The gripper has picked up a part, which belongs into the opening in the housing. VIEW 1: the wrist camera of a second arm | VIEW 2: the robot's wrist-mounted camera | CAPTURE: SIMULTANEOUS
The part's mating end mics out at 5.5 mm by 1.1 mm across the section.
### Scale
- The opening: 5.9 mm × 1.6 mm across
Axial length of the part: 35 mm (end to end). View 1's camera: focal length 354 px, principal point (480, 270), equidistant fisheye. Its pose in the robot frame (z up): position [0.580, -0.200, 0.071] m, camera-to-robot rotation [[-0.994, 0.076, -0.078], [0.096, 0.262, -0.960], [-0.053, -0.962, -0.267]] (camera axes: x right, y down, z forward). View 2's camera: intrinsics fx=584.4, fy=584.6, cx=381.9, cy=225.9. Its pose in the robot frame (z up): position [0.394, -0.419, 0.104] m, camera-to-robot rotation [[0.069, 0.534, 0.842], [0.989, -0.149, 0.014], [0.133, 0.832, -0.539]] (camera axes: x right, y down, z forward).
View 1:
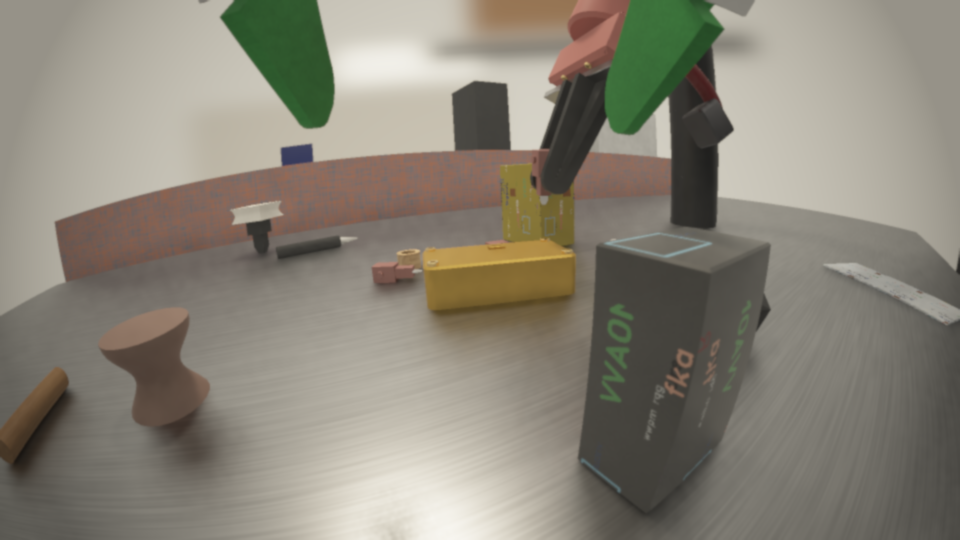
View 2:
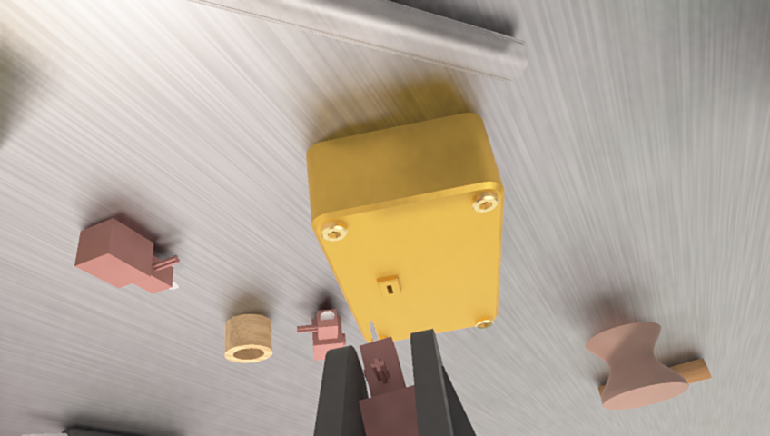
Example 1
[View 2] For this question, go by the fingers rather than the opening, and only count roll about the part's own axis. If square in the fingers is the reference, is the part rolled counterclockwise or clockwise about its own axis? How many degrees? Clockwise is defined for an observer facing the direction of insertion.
2° clockwise
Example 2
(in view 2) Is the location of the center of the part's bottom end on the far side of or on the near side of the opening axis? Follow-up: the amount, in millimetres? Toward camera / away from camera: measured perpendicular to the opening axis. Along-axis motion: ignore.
33.2 mm to the near side
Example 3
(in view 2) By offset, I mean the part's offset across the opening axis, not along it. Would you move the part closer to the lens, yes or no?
No
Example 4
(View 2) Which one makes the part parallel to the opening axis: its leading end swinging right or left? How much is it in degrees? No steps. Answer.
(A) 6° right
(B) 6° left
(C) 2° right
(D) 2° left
A
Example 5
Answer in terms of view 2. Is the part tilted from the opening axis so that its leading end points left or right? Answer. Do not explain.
Left
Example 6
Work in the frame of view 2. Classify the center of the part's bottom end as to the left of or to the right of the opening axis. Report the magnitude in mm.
5.9 mm left
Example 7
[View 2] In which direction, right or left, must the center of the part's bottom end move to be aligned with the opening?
Right
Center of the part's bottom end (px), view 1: (543, 204)
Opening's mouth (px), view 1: (496, 245)
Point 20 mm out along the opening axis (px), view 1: (494, 213)
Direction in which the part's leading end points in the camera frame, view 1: [0.03, 0.93, 0.36]
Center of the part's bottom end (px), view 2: (372, 322)
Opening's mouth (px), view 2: (389, 289)
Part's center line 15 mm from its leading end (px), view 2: (387, 385)
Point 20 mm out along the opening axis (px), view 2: (399, 353)
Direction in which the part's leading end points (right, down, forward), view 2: [-0.23, -0.81, 0.55]
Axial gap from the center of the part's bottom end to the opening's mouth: 24.1 mm
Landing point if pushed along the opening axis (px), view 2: (360, 234)
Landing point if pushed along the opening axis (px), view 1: (544, 240)
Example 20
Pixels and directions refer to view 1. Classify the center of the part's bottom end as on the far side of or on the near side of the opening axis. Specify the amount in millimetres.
12.2 mm to the far side
